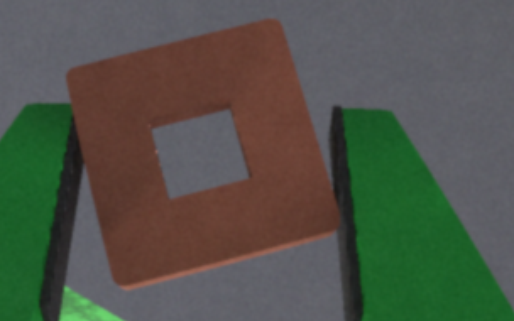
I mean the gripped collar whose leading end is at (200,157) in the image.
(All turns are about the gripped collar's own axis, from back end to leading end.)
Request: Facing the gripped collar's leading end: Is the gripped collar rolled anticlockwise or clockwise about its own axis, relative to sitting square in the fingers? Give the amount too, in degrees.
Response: clockwise, 16.0 deg
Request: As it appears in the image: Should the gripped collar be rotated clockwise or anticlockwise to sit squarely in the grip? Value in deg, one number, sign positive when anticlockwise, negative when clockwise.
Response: -16.0
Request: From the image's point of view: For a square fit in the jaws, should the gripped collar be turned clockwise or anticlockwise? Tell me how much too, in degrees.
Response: clockwise, 16.0 deg
